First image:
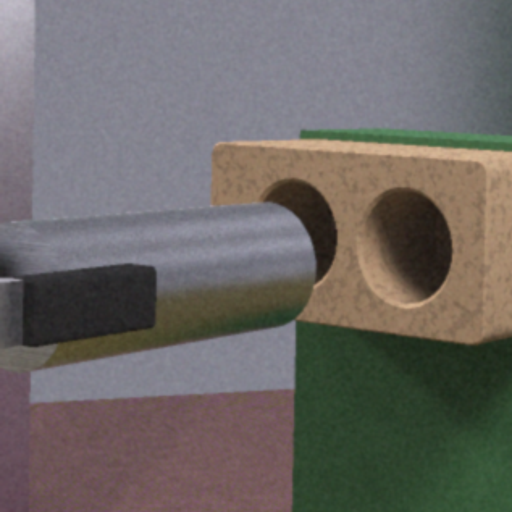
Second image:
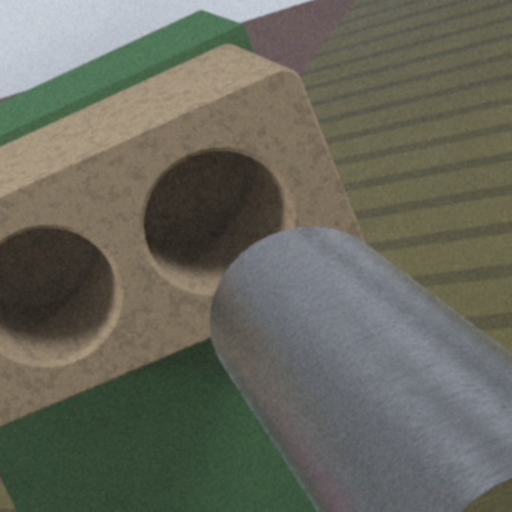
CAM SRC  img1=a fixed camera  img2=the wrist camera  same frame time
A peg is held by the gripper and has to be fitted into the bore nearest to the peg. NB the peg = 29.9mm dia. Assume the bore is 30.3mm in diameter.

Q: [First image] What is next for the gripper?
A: It's lined up and straight, so guide it straight in.
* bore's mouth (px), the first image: (404, 247)
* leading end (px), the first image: (267, 265)
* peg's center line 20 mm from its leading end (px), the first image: (205, 272)
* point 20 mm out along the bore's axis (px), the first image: (355, 253)
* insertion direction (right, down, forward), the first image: [0.49, -0.03, 0.87]
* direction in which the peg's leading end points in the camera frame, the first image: [0.49, -0.03, 0.87]
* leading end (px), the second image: (303, 316)
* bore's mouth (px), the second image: (217, 222)
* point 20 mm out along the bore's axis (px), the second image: (245, 252)
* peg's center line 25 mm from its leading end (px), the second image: (367, 384)
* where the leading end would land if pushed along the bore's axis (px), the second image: (216, 222)
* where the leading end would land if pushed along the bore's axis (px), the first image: (403, 247)
